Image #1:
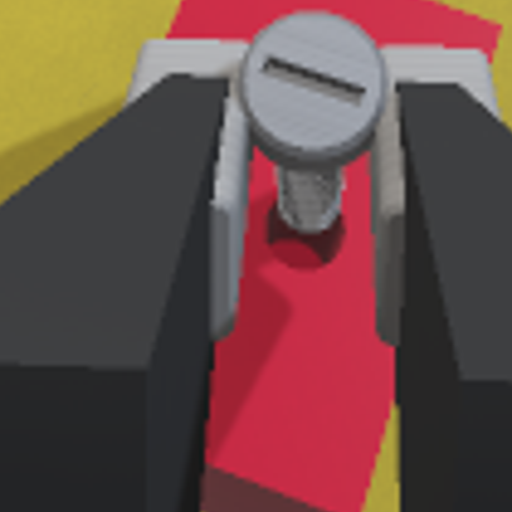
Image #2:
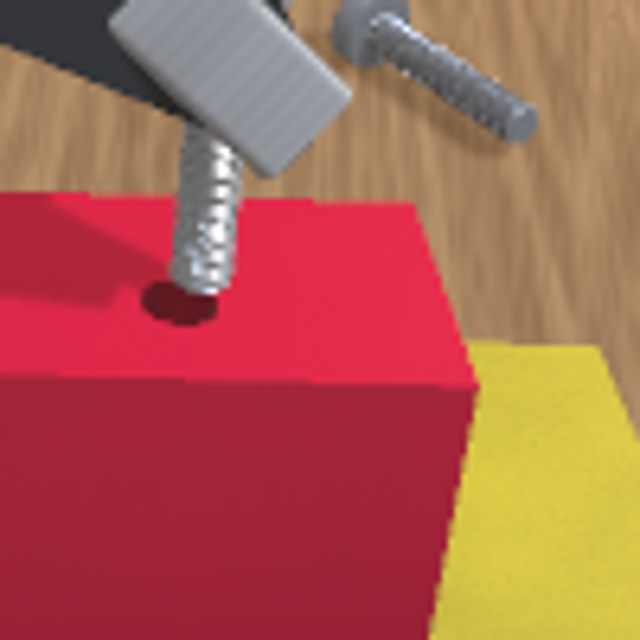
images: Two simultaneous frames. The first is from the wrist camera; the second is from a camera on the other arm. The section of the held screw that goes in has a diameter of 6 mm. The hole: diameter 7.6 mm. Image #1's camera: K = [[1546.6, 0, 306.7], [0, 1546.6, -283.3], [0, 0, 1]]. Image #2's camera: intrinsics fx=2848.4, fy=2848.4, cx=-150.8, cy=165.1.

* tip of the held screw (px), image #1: [309, 201]
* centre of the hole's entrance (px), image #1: [305, 228]
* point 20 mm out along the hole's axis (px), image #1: [325, 168]
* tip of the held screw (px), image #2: [200, 278]
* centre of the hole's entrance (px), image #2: [179, 302]
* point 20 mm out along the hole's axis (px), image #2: [203, 120]
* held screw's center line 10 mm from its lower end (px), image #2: [209, 184]
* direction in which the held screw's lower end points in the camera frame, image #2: [-0.02, 0.89, 0.46]
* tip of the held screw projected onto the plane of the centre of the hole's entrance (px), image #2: [197, 300]
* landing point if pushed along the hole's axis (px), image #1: [307, 208]
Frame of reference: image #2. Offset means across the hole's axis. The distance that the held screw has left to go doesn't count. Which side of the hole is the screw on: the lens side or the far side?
the far side
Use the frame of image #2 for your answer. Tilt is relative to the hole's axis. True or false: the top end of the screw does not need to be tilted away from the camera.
True
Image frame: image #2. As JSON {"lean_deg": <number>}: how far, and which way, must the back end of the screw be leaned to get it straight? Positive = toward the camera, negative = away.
{"lean_deg": 4}
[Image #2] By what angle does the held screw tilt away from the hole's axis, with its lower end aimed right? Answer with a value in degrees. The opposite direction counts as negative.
2
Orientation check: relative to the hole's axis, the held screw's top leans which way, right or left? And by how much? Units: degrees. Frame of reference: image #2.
2 degrees left
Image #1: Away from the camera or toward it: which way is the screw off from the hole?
away
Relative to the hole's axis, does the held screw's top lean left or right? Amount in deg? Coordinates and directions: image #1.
4 degrees left
